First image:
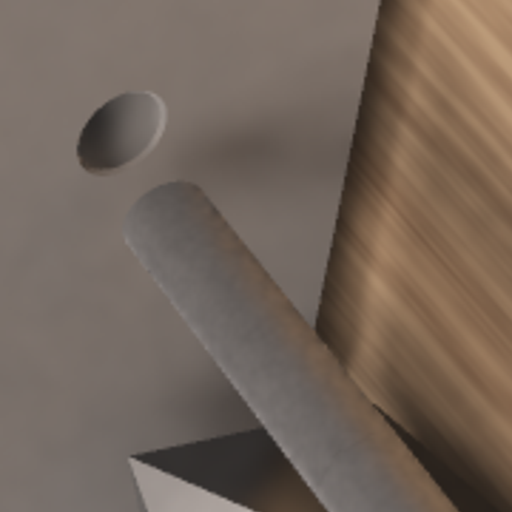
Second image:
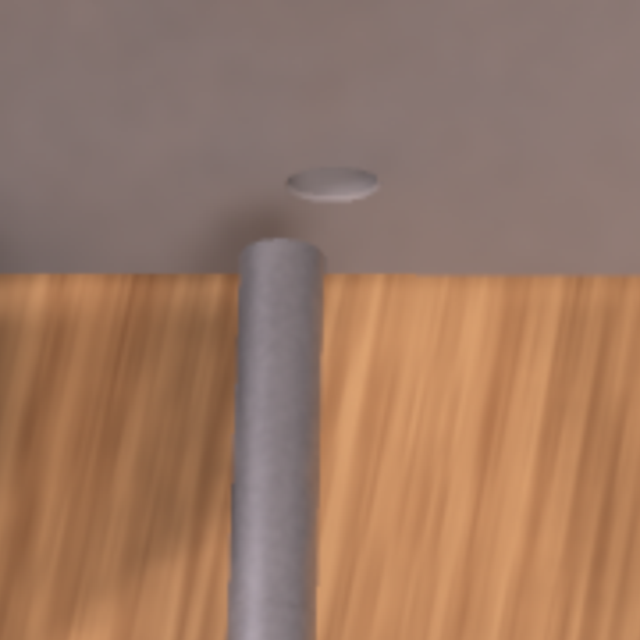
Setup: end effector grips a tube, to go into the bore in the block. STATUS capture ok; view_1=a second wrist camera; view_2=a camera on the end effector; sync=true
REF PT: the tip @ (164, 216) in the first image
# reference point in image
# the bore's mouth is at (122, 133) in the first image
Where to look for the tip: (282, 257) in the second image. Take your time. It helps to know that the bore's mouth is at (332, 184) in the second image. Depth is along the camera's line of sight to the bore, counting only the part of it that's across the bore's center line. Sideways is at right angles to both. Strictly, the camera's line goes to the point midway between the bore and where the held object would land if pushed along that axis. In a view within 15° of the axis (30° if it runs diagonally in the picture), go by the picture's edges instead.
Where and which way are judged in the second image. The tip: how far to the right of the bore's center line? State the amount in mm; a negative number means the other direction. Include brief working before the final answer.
Tip at (282, 257), bore at (332, 184)
Gap along the axis ≈ 5.9 mm
Pushed straight in, it lands at (282, 185)
Its miss has a component of 49.9 px to the left
Scale that way ≈ 12.6 px/mm
Offset = 49.9 / 12.6 = 4.0 mm
Final answer: -4.0

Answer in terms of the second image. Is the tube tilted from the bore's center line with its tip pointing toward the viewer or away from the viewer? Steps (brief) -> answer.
If it were straight, the tube would be seen about 72° from end-on
It's seen about 64° from end-on
Its rear end leans 72 - 64 = 8° toward the viewer, so its tip points away from the viewer
Final answer: away

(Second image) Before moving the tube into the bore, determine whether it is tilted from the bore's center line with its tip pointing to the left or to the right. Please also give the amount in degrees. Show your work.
Tip at (282, 257)
20 mm back along its center line: (275, 499)
If it were straight, that would be at (280, 507)
The difference has a component of 5.0 px to the left
At about 12.98 px/mm, that's 5.0 / 12.98 = 0.4 mm
Its rear end leans asin(0.4 / 20) = 1° that way, so its tip points to the right
Final answer: right, 1°

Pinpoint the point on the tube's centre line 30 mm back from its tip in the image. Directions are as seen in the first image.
(369, 480)

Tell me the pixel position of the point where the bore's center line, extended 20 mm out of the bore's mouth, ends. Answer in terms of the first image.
(284, 281)

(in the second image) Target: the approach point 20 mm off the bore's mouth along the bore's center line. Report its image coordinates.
(332, 432)

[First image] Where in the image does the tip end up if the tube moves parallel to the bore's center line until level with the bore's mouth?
(119, 174)

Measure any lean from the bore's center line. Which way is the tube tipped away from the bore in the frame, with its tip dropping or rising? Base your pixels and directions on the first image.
rising

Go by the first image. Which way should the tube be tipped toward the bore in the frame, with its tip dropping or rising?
dropping
